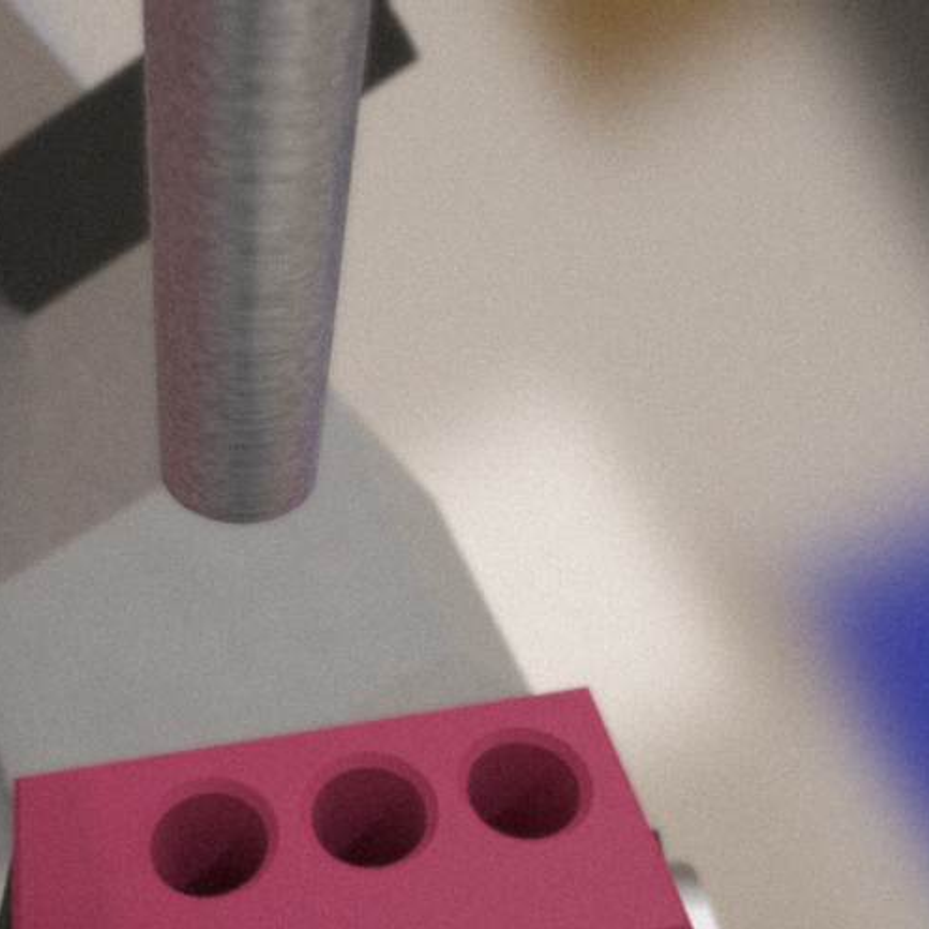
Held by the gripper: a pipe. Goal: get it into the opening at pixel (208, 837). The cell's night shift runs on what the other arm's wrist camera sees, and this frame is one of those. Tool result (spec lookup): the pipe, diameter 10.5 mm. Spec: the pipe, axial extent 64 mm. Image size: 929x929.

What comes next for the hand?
Tilt the pipe's rear end 4.7° left and 5.0° away from the camera, pivoting on its tip. Move the pipe 5.8 mm left and 1.1 mm away from the camera. Then guide it straight in.
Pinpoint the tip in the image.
(239, 464)
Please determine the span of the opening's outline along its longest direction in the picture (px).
121
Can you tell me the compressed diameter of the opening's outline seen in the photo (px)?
103
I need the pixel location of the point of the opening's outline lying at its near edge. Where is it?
(213, 891)
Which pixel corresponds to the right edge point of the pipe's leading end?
(318, 460)
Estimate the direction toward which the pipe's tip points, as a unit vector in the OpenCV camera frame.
[-0.10, 0.64, 0.76]
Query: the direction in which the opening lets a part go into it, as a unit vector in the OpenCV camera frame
[0.00, 0.70, 0.72]
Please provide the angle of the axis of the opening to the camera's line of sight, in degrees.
31.6
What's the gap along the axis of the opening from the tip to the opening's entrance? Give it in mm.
46.4 mm
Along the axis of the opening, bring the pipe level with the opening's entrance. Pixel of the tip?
(271, 838)
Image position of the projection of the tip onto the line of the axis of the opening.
(149, 464)
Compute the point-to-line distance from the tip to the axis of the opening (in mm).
5.9
